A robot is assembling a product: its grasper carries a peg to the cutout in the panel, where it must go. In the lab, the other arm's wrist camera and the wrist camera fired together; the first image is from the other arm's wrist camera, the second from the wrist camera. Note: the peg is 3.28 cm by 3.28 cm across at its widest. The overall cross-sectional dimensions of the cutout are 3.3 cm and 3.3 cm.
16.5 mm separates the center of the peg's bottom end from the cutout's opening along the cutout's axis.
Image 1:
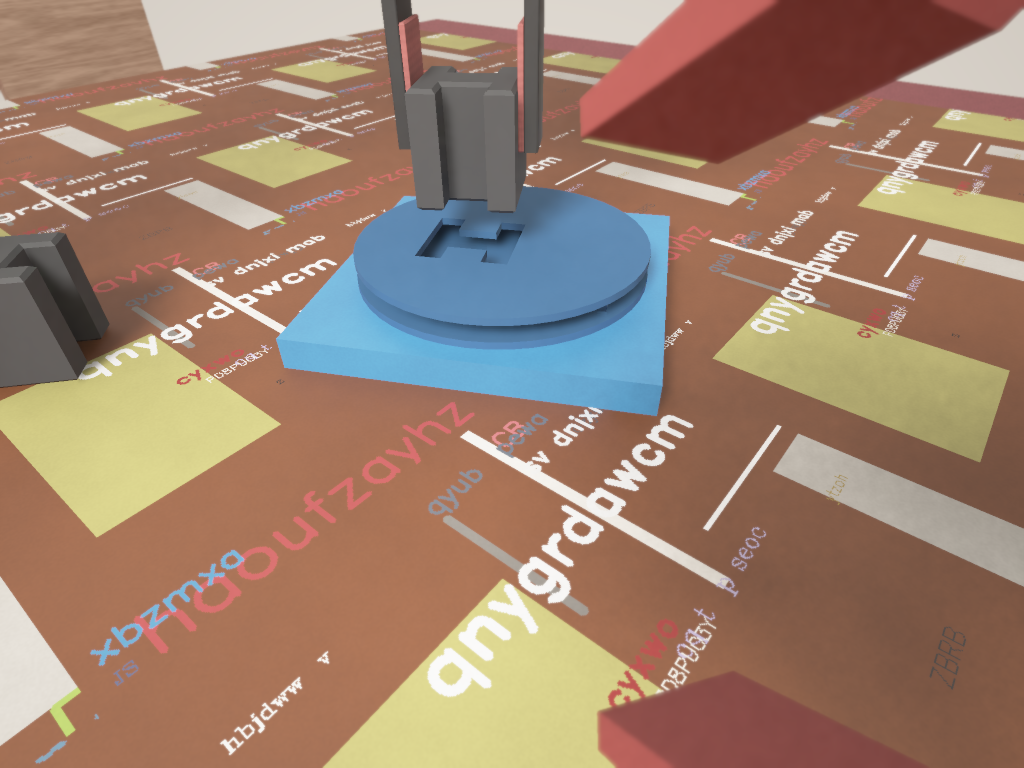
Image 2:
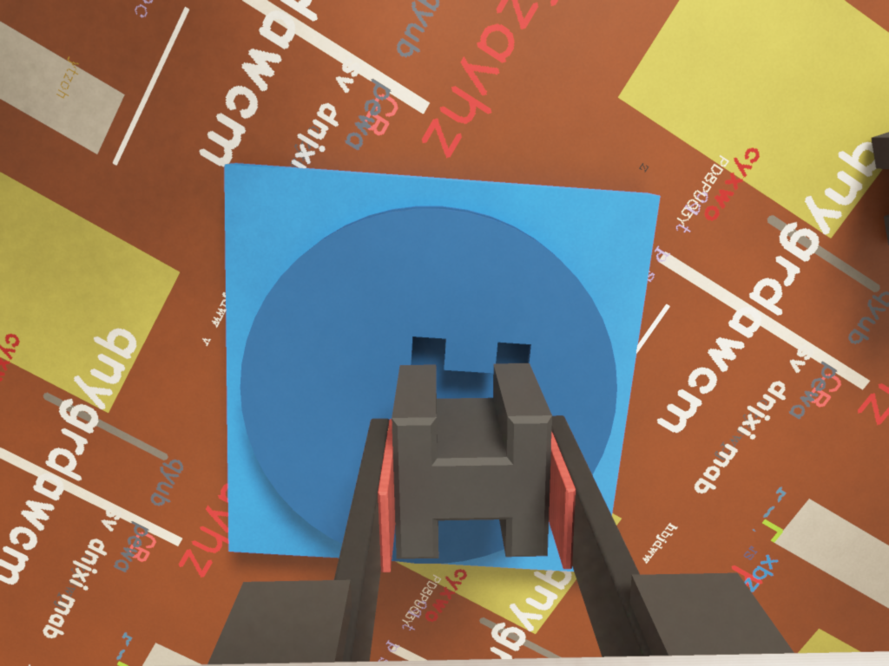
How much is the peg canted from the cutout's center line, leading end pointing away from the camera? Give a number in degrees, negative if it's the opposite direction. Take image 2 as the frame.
0

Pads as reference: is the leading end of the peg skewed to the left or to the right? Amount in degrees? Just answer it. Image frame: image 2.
0°

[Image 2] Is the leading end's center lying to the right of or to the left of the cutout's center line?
left

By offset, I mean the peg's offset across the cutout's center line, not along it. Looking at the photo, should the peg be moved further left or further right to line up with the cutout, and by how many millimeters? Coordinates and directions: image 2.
Further right, 1 mm

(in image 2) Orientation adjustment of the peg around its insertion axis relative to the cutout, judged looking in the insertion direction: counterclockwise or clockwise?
clockwise

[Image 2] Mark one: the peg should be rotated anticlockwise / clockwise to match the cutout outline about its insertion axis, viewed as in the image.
clockwise

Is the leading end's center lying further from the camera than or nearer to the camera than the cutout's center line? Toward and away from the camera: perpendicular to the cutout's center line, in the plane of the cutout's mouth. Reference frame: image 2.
further

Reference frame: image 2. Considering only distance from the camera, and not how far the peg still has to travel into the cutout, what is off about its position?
It is too far from the camera
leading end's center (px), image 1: (474, 194)
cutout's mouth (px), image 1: (472, 239)
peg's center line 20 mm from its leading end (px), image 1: (471, 134)
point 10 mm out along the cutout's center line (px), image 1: (471, 213)
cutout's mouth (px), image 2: (467, 396)
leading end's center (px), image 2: (464, 422)
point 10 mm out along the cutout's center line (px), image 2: (468, 409)
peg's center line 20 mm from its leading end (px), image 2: (468, 456)
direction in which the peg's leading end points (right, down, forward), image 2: [-0.01, -0.26, 0.96]
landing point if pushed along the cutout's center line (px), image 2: (462, 400)
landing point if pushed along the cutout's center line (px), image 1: (476, 238)

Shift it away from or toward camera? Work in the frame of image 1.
Toward

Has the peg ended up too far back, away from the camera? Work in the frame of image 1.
Yes
